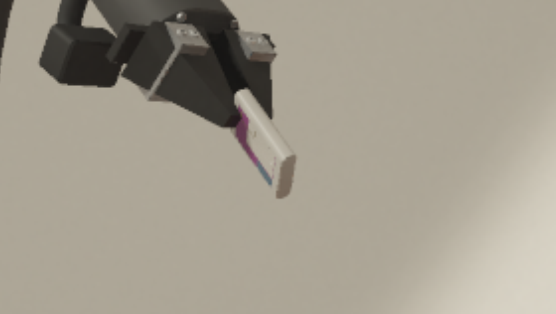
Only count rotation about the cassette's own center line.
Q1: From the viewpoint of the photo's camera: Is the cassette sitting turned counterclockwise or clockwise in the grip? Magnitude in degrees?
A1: 30 degrees counterclockwise

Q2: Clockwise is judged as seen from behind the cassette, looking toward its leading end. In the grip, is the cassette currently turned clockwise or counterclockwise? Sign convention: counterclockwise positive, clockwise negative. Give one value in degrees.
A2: -30
